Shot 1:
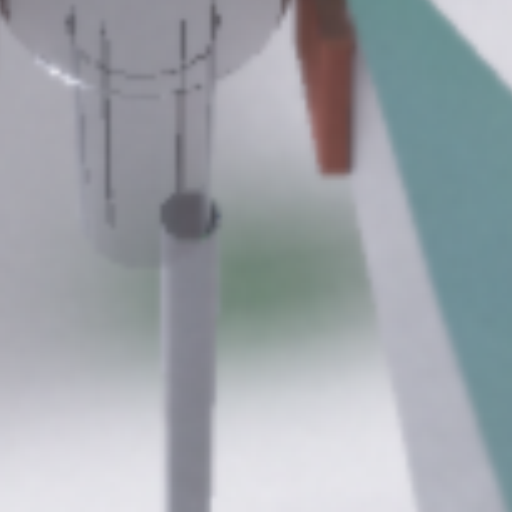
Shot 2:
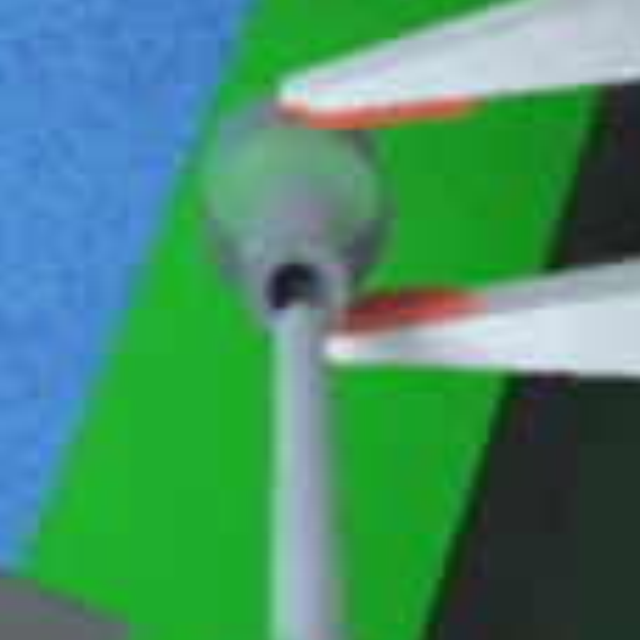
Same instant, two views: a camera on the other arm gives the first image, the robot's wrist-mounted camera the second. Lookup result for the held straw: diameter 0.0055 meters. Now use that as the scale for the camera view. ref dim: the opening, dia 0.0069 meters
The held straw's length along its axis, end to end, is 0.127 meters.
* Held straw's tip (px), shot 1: (189, 216)
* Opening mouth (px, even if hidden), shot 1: (144, 213)
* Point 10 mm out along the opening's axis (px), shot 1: (144, 267)
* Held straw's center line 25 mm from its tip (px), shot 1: (188, 342)
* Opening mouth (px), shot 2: (296, 291)
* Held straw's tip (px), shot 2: (299, 328)
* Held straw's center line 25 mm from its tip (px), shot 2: (301, 392)
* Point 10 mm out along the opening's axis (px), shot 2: (297, 313)
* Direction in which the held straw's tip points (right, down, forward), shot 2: [0.01, -0.36, 0.93]
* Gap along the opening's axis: 0.2 mm
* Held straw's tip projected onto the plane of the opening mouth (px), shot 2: (299, 327)
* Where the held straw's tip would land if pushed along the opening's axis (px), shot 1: (189, 215)

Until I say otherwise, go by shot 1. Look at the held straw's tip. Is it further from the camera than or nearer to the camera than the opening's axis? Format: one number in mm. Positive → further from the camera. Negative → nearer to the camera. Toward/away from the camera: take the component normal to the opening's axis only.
-0.1

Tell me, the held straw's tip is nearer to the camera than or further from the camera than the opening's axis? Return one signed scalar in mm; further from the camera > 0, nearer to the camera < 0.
-0.1

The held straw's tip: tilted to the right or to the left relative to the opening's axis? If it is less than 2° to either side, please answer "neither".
neither

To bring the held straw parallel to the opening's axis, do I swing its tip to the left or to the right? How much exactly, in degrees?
Right, 1°
